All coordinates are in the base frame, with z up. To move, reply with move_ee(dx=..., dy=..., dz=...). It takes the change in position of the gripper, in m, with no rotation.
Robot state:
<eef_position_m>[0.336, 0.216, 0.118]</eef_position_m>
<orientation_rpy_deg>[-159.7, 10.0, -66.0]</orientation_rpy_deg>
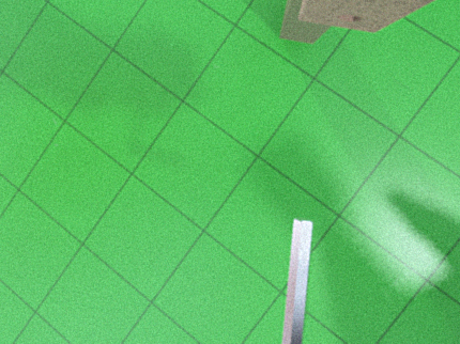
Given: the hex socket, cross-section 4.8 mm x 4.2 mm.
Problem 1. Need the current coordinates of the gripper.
[0.336, 0.216, 0.118]
